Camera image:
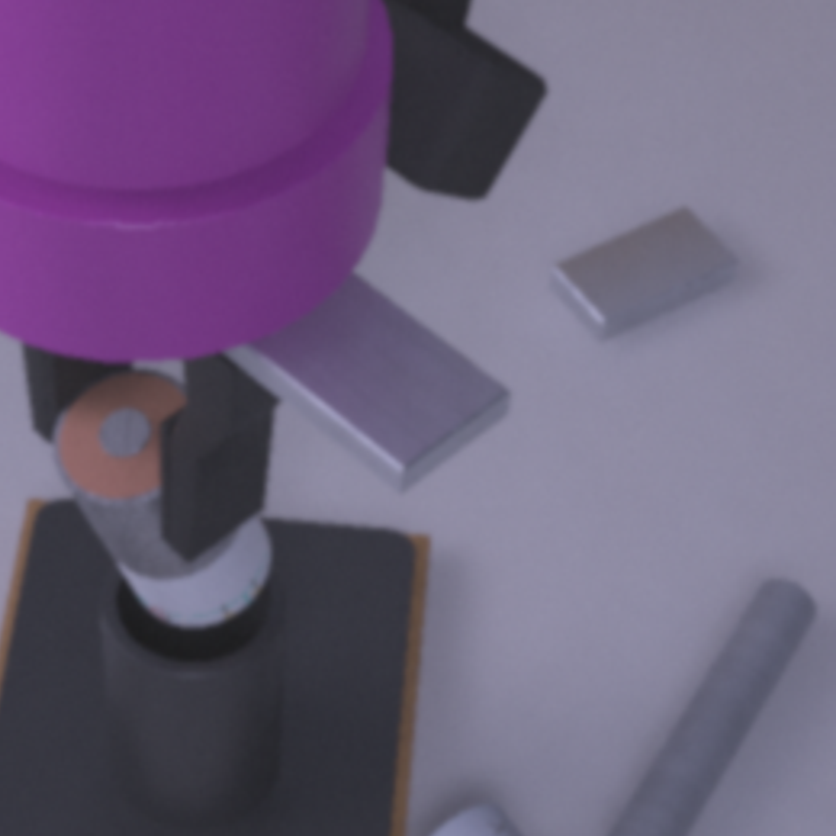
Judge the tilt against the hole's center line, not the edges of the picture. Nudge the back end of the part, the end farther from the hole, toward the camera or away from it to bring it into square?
Away from it
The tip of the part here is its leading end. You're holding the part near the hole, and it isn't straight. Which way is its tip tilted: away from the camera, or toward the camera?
away
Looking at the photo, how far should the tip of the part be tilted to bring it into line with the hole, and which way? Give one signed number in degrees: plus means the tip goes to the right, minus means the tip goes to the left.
-14°
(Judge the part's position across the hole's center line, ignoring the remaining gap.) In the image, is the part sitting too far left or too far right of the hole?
Right
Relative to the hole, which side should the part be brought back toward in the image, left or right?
Left
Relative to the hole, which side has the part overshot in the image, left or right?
Right
